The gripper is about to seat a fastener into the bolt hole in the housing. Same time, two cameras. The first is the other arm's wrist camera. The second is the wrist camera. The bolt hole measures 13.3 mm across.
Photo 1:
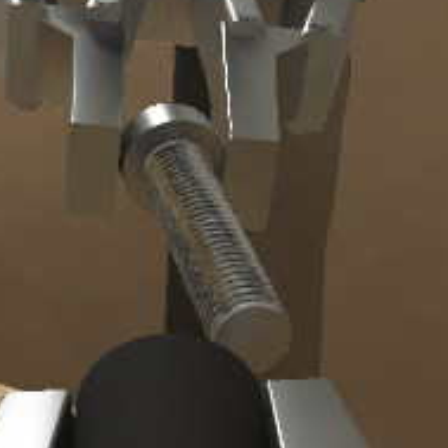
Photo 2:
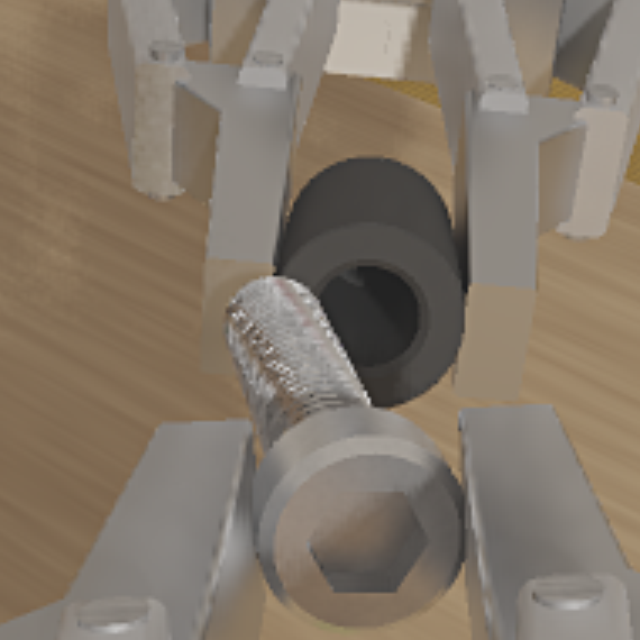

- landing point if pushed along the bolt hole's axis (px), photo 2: (277,293)
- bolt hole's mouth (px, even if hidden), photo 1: (169,410)
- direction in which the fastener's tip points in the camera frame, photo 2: [-0.20, -0.30, 0.93]
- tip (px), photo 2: (271,322)
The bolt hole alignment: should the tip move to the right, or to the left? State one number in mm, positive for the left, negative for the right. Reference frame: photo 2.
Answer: -11.5
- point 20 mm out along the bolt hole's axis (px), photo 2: (366,368)
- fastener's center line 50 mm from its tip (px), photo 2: (340,480)
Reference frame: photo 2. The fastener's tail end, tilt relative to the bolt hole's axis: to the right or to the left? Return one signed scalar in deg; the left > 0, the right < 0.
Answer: -11
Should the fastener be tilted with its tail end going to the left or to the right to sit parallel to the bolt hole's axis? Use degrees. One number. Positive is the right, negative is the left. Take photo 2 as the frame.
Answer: -11
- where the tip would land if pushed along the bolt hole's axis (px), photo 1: (257,393)
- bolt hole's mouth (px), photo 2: (367,319)
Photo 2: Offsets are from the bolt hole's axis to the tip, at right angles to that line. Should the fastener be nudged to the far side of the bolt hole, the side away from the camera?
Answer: Yes
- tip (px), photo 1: (252,340)
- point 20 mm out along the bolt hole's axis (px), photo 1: (169,328)
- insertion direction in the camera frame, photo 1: [0.02, 0.53, -0.85]
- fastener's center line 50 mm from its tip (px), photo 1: (181,183)
